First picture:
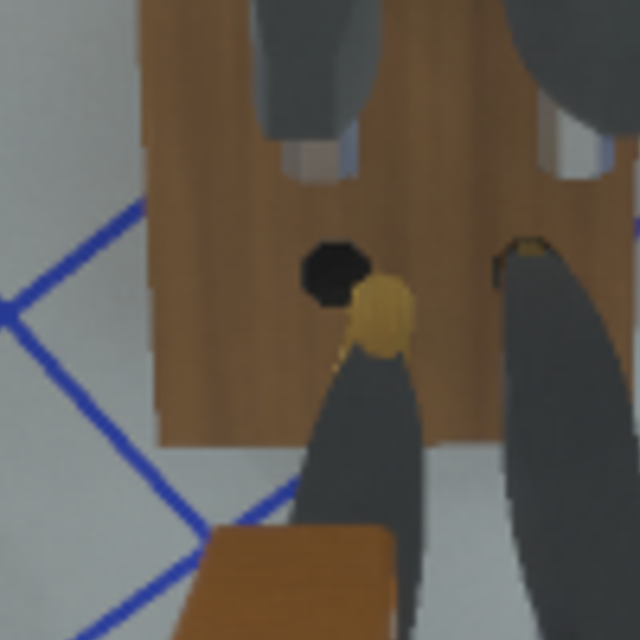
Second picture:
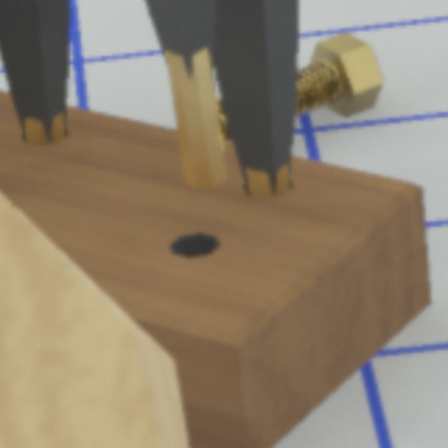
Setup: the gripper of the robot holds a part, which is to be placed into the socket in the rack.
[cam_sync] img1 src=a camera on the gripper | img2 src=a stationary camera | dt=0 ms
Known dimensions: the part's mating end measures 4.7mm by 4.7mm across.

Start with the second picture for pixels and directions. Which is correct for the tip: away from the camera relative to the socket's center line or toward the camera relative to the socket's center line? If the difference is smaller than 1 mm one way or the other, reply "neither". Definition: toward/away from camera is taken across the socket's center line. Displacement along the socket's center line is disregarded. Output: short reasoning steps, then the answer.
The second picture: tip at [206, 178], socket at [194, 245]
The first picture: tip at [381, 302], socket at [336, 274]
Let g be the gap along the axis, d the offset away from the second picture's camera, and s the offset to the right in the second picture
s ≈ 2.1 mm
In the second picture it looks 7.4 mm out along the axis: 0.88 g + 0.48 d = 7.4
In the first picture it looks 2.0 mm out along the axis: 0.33 g - 0.61 d + 0.72 s = 2.0
Solving: g = 6.8 mm, d = 2.9 mm
So: Away
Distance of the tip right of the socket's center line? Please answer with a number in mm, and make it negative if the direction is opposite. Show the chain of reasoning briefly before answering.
Tip at [206, 178], socket at [194, 245]
Gap along the axis ≈ 6.9 mm
Pushed straight in, it lands at [211, 231]
Its miss has a component of 18.3 px right
Scale that way ≈ 8.76 px/mm
Offset = 18.3 / 8.76 = 2.1 mm
So: 2.1
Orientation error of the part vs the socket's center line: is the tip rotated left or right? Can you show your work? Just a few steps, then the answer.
Tip at [206, 178]
20 mm back along its center line: [183, 24]
If it were straight, that would be at [189, 19]
The difference has a component of 6.7 px left
At about 9.0 px/mm, that's 6.7 / 9.0 = 0.7 mm
Its rear end leans asin(0.7 / 20) = 2° that way, so its tip points right
So: Right
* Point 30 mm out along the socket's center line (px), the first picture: [330, 422]
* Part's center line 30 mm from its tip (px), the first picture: [358, 460]
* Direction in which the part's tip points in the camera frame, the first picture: [0.00, -0.18, 0.98]
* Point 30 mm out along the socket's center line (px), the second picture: [169, 7]
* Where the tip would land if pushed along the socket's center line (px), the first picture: [381, 273]
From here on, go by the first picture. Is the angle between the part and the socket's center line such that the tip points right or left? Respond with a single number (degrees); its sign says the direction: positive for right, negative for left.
3
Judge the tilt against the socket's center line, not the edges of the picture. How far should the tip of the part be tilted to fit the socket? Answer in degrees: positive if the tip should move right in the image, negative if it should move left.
-3°
